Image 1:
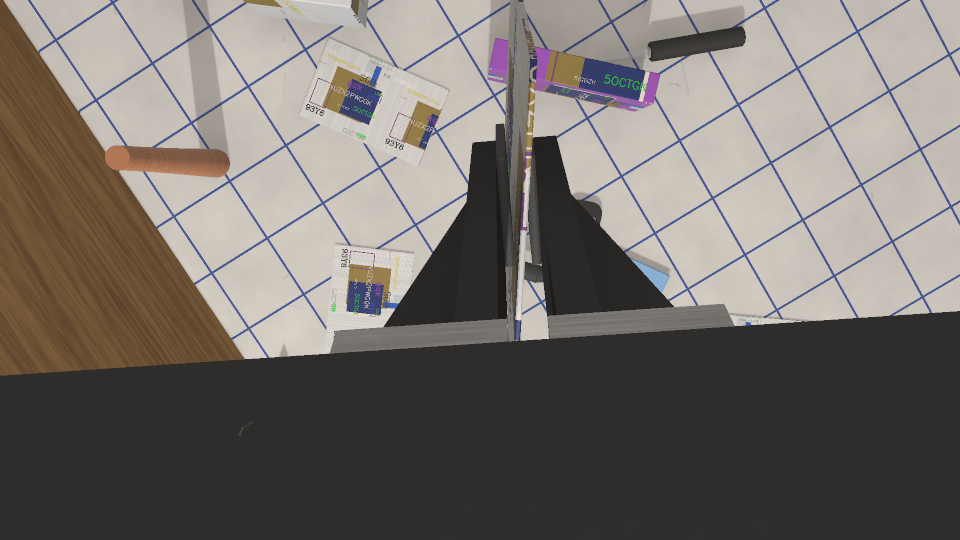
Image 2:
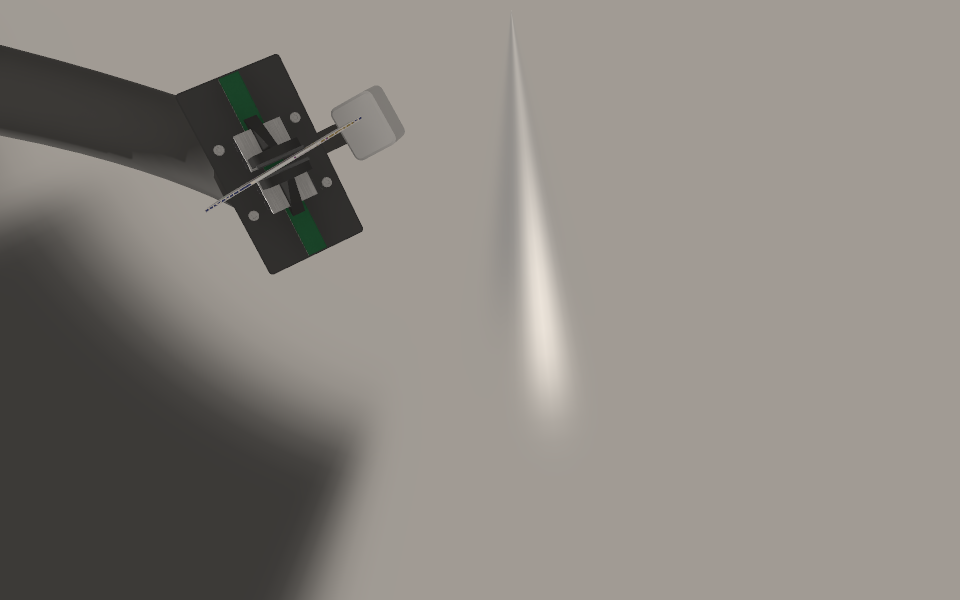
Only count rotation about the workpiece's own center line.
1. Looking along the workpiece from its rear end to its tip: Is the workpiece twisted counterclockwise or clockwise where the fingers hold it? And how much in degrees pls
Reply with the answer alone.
clockwise, 6.7°
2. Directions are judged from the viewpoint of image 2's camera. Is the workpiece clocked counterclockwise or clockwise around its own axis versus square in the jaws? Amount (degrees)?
counterclockwise, 6.7°
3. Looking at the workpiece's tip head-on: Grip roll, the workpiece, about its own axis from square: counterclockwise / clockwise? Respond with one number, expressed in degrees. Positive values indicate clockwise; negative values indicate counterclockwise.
-6.7
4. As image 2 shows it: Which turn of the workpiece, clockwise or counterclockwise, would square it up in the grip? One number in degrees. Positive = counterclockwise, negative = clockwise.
-6.7
